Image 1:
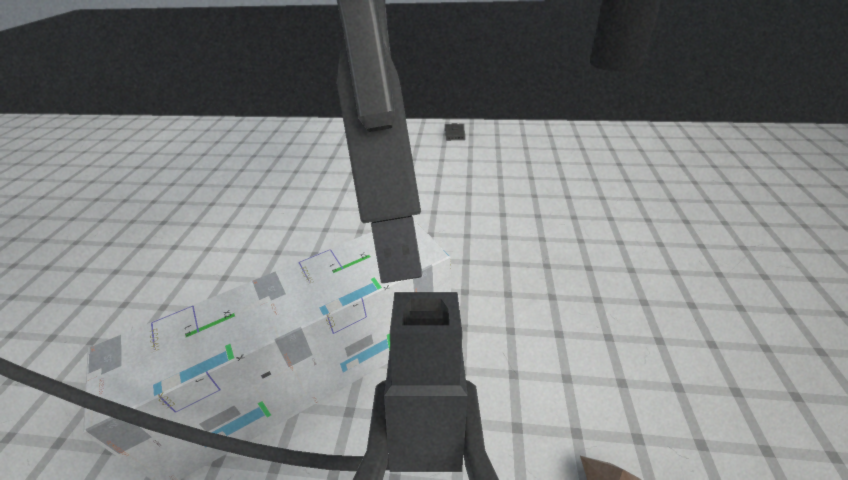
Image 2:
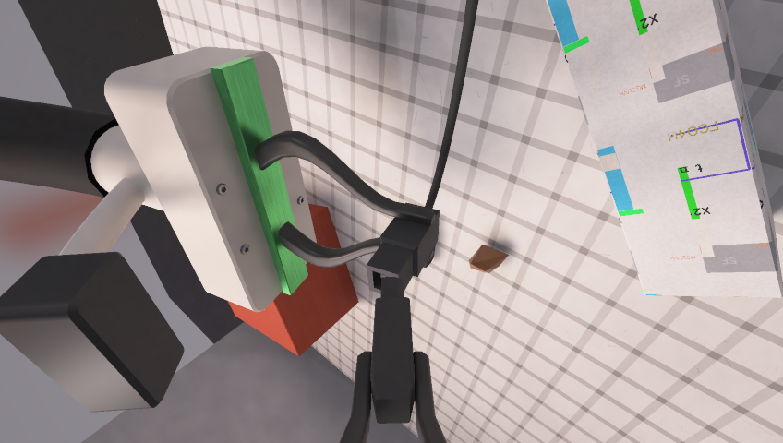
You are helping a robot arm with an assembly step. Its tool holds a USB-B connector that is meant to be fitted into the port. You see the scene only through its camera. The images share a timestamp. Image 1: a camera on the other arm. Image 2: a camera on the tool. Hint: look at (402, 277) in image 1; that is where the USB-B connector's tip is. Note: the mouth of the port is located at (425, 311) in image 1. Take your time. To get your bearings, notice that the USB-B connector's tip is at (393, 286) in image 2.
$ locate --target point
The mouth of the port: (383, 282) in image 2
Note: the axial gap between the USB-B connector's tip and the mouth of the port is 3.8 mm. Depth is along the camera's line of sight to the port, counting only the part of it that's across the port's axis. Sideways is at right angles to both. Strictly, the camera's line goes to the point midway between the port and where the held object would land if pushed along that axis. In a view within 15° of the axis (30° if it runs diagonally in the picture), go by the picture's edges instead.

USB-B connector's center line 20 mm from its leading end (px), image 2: (393, 330)

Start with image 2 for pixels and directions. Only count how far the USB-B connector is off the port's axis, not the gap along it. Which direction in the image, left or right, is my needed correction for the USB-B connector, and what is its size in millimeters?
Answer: Left, 3.5 mm

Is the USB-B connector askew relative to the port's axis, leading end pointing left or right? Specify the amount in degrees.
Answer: 19° left

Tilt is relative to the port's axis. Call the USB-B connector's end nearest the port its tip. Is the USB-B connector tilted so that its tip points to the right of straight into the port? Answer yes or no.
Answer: no
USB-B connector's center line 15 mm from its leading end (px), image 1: (390, 203)
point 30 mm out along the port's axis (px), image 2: (338, 352)

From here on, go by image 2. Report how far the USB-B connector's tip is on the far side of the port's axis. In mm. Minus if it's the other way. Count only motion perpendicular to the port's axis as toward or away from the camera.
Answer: -6.5

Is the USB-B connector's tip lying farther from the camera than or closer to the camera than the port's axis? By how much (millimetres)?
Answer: 6.5 mm closer

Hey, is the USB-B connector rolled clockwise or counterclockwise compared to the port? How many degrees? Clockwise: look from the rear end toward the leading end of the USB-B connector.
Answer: 2° counterclockwise

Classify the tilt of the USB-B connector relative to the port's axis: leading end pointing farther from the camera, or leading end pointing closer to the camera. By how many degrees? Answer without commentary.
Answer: 19° farther
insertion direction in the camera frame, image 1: [0.00, 0.88, 0.47]
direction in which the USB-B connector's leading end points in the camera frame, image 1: [0.16, 0.99, 0.05]
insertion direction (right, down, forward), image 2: [0.42, -0.56, 0.72]
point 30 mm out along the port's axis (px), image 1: (425, 159)
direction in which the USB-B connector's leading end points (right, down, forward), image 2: [0.00, -0.46, 0.89]
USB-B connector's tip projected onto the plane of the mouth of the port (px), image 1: (403, 293)
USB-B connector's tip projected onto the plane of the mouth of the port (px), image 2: (397, 278)

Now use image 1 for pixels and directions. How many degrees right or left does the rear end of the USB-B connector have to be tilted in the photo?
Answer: 8° right.

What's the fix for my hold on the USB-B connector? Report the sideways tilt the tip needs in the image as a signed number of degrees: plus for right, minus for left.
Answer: -8°

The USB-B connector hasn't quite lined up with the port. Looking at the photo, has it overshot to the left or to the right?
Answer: It has overshot to the left.

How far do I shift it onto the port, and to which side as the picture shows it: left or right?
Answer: 4.4 mm to the right
